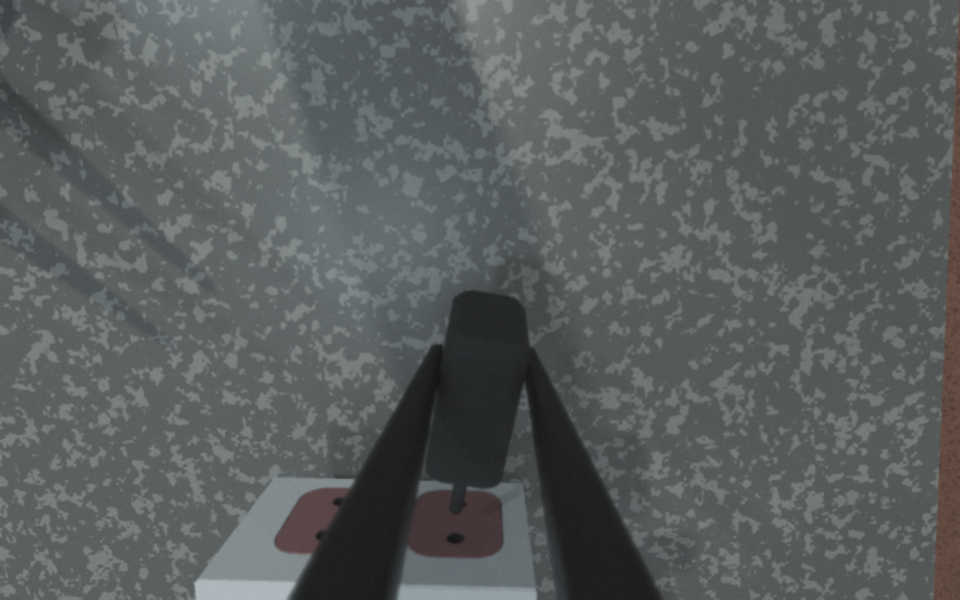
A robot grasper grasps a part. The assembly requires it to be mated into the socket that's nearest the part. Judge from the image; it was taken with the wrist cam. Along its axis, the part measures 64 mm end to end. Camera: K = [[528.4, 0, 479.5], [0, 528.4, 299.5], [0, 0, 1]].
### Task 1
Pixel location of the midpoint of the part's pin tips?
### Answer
[457, 488]

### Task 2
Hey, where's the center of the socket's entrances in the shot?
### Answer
[457, 520]

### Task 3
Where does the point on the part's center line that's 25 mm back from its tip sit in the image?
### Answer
[469, 427]

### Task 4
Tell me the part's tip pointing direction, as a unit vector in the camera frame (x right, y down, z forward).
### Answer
[-0.16, 0.91, 0.38]

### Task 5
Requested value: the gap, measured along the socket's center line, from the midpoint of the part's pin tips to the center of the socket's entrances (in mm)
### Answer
11.5 mm

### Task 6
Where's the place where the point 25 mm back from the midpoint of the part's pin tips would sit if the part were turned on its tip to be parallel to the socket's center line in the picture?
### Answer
[458, 417]

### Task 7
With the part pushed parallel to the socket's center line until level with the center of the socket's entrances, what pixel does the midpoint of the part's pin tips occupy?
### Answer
[457, 520]

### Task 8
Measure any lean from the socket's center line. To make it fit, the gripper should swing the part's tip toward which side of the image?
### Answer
Right

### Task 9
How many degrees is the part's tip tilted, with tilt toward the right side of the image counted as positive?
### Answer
-8°

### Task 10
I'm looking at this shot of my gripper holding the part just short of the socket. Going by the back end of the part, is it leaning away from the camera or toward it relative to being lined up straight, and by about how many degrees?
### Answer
Toward the camera, 12°

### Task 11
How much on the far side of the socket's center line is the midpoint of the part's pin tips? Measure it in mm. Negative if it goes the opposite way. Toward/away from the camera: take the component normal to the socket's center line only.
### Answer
0.0
